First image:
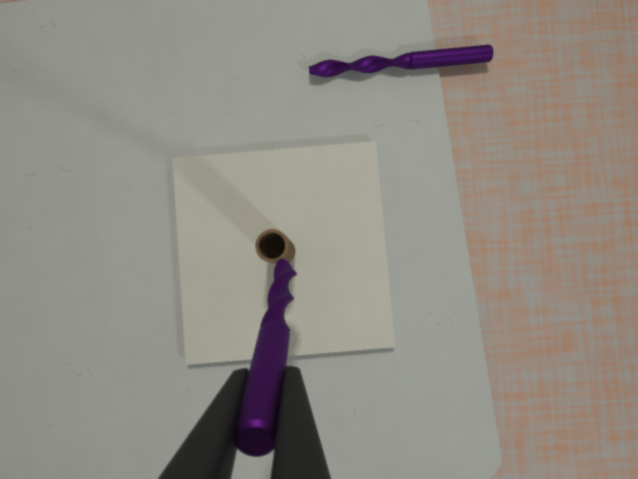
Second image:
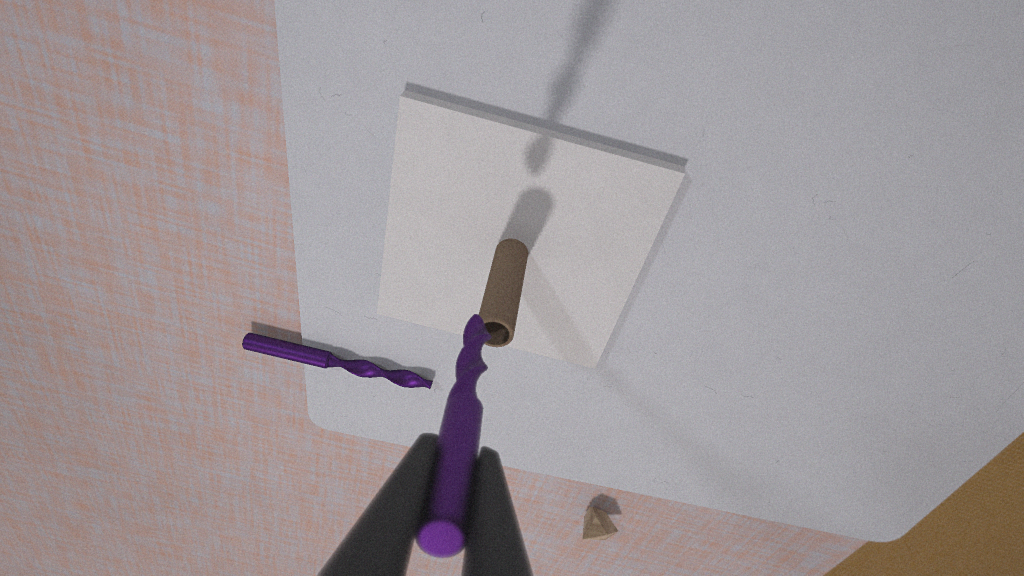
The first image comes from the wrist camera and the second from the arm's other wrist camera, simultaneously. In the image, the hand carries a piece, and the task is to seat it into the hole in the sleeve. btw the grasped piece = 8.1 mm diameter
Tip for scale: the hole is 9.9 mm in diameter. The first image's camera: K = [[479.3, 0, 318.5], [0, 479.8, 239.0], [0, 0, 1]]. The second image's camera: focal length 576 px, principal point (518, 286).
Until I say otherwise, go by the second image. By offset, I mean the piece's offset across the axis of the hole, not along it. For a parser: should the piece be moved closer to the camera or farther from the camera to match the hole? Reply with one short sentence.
It should be moved farther from the camera.
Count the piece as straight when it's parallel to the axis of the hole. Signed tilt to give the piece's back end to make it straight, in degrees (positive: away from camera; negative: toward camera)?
+21.2°
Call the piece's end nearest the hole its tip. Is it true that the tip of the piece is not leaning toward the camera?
Yes
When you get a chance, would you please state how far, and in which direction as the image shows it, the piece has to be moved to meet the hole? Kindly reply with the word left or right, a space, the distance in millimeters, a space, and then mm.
right 5 mm
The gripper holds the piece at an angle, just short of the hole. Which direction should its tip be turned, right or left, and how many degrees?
Right, 1.9 degrees
